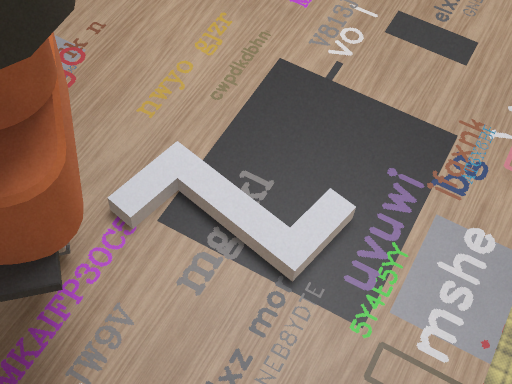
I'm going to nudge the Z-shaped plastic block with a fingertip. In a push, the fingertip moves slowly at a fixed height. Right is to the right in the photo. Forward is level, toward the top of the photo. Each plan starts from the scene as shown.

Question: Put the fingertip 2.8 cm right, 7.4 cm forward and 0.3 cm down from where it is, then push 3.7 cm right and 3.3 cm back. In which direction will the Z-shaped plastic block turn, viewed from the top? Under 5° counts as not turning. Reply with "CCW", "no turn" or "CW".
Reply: no turn

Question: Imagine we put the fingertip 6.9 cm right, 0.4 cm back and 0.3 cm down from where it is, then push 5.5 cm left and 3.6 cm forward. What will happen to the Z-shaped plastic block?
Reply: It slides, and turns clockwise by about 25° (seen from above).

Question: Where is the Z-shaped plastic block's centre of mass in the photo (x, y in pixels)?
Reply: (232, 208)

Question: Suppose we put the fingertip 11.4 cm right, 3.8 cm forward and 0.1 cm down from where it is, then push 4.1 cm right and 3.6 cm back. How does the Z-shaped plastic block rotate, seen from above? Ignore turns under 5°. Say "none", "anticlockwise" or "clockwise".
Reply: clockwise

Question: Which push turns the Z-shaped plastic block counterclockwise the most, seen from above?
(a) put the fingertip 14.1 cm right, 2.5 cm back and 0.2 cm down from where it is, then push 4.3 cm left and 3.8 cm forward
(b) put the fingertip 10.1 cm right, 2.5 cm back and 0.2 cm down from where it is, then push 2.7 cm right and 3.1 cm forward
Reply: (b)

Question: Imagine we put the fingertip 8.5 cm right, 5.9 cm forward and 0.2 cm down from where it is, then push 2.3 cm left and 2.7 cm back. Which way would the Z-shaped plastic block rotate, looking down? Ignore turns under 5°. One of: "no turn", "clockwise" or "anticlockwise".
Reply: anticlockwise

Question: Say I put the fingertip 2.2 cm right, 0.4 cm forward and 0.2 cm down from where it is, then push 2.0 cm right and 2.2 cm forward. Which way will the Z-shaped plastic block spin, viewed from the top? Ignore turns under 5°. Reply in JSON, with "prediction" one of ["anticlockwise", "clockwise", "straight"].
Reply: {"prediction": "clockwise"}

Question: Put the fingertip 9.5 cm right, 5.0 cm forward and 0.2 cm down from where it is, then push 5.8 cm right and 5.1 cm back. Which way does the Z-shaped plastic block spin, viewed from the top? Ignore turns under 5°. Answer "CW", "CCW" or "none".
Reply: CW

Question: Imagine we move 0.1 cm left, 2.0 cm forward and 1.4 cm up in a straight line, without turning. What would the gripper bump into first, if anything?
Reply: Nothing

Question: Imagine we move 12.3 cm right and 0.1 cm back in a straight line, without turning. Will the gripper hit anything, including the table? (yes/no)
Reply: yes
